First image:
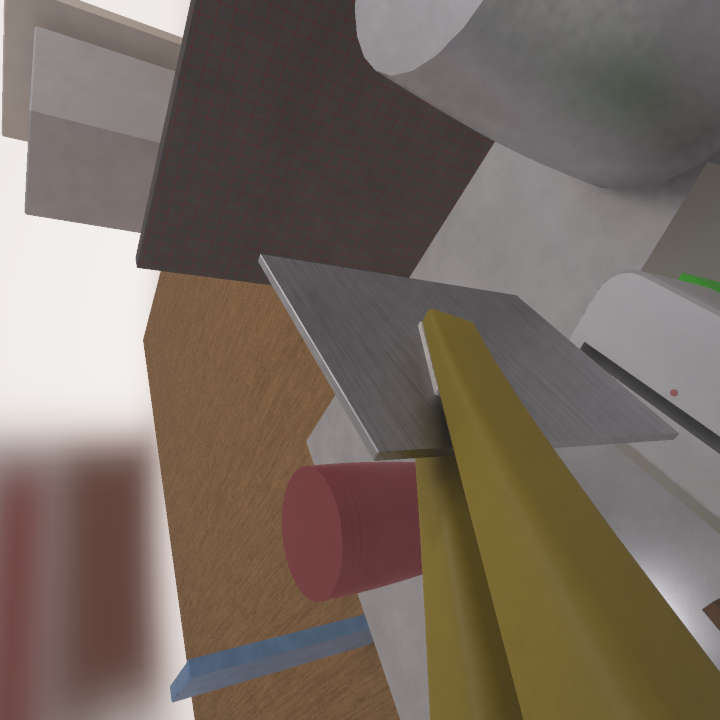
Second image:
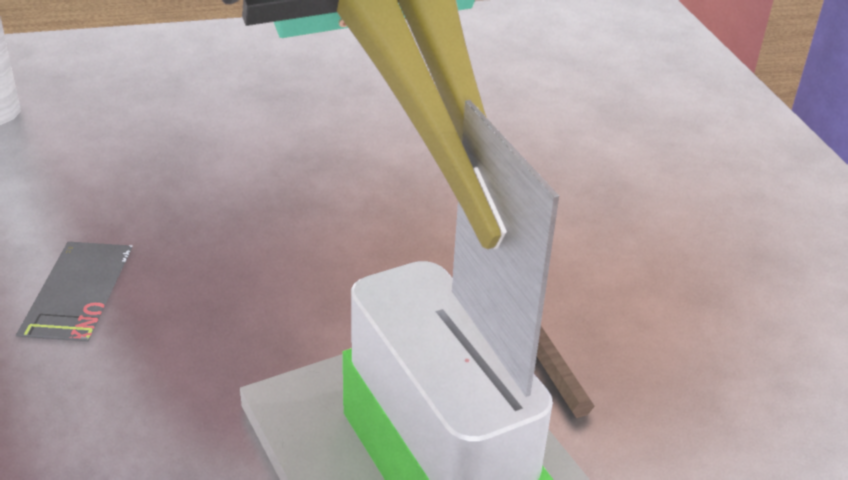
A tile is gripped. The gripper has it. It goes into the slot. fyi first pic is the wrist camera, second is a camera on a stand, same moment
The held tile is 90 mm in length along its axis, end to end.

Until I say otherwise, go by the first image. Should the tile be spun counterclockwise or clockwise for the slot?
Counterclockwise
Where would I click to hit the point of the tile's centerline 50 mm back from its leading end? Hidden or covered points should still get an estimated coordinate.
(455, 347)
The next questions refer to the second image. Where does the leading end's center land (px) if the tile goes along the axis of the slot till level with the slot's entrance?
(484, 385)
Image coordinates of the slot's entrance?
(476, 357)
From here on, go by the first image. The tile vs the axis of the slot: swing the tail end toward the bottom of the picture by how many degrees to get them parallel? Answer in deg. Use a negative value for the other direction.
0
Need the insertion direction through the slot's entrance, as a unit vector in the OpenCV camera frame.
[0.84, 0.05, 0.53]
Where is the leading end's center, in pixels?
(584, 357)
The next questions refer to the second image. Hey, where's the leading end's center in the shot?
(488, 340)
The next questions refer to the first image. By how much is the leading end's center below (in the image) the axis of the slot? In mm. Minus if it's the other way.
-13.4
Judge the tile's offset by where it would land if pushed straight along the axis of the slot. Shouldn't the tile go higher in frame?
No
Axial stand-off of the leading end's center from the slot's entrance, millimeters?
24.8 mm
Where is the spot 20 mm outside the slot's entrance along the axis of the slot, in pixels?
(626, 406)
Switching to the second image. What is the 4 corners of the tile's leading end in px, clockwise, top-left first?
(452, 292), (456, 291), (529, 394), (524, 396)
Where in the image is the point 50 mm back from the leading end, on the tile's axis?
(499, 239)
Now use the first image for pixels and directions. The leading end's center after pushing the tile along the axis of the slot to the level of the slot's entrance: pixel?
(632, 360)
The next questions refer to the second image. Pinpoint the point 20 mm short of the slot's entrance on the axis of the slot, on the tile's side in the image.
(480, 321)
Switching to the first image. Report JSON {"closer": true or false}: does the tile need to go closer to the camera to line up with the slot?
{"closer": true}
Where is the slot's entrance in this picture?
(664, 405)
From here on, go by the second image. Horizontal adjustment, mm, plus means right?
-4.1 mm
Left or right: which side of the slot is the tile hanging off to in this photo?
right
